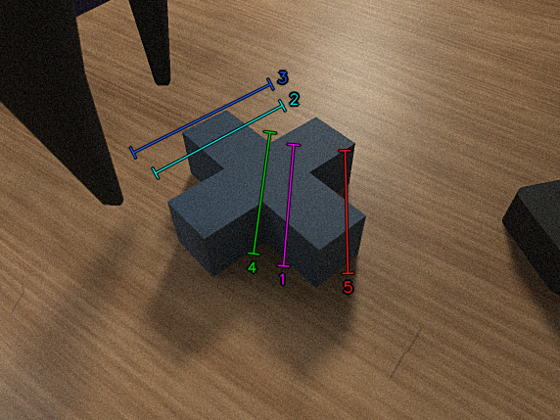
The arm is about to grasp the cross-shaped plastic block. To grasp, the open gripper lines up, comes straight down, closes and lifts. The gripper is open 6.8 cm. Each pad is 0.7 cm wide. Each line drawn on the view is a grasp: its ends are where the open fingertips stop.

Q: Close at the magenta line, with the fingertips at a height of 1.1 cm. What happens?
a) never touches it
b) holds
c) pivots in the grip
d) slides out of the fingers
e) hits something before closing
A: b
